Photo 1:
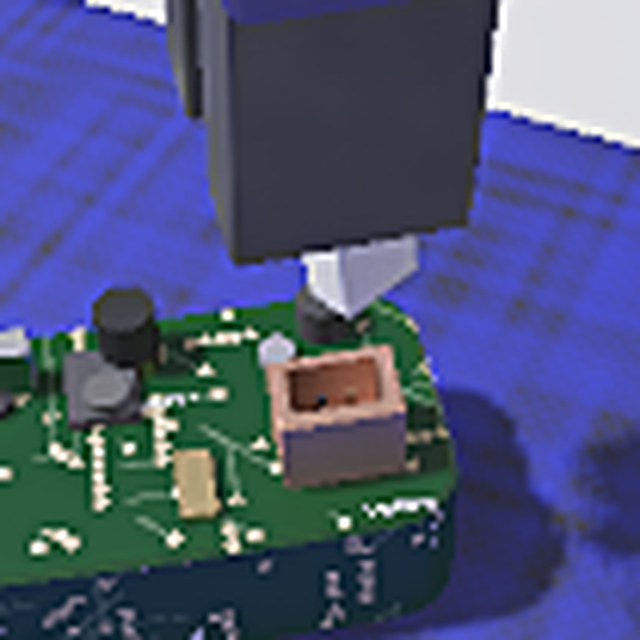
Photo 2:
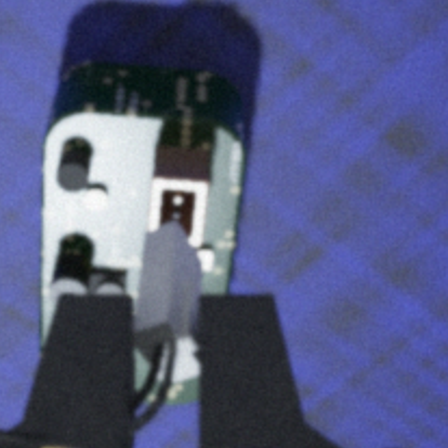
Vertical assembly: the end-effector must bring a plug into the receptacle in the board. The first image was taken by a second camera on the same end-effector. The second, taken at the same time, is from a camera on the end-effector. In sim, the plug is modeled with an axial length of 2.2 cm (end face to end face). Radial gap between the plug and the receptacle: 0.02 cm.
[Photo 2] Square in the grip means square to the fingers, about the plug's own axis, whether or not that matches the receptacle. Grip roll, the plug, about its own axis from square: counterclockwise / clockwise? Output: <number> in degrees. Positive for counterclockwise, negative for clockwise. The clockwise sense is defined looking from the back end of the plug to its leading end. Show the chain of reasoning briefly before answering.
Across its leading end, its midline runs from [157, 253] to [191, 240]
Square in the fingers, that would run from [155, 246] to [193, 247]
So it's rolled about 27° counterclockwise
Answer: +27
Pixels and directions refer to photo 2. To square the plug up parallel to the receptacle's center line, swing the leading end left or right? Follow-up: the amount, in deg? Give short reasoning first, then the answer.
Leading end at [174, 246]
20 mm back along its center line: [166, 343]
If it were straight, that would be at [170, 336]
The difference has a component of 3.8 px left
At about 7.6 px/mm, that's 3.8 / 7.6 = 0.5 mm
Its back end leans asin(0.5 / 20) = 1° that way, so its leading end points right
Answer: 1° left
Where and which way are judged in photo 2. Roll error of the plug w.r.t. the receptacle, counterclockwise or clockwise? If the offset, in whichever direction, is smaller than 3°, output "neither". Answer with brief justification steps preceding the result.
Across its leading end, its midline runs from [157, 253] to [191, 240]
Matched to the receptacle, that would run from [155, 245] to [193, 248]
So it's rolled about 32° counterclockwise
Answer: counterclockwise
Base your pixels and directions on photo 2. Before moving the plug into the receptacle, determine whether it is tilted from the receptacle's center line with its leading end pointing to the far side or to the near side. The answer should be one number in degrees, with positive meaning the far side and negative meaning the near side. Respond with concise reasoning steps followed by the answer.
If it were straight, the plug would be seen about 36° from end-on
It's seen about 40° from end-on
Its back end leans 40 - 36 = 4° to the far side, so its leading end points to the near side
Answer: -4
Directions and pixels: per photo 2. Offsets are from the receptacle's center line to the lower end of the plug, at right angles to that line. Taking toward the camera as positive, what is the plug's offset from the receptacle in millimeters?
3.3 mm
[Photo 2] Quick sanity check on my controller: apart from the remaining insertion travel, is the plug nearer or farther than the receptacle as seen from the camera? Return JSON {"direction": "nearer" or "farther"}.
{"direction": "nearer"}
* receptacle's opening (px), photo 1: [335, 384]
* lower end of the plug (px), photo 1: [364, 280]
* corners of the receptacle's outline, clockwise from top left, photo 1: [282, 369], [376, 355], [388, 399], [292, 415]
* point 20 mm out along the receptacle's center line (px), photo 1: [327, 236]
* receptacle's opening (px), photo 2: [177, 213]
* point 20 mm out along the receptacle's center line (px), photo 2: [173, 292]
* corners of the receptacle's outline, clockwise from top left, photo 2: [160, 186], [198, 189], [193, 239], [155, 236]
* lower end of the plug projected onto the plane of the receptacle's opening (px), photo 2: [176, 196]
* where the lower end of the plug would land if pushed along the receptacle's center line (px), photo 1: [367, 377]
